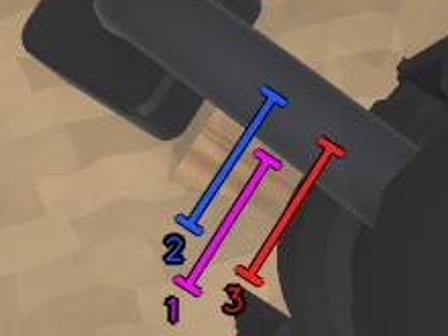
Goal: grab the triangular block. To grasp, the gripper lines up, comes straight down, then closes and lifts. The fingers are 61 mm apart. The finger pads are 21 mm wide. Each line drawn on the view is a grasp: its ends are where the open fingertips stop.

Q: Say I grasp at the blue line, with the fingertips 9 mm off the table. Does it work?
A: Yes
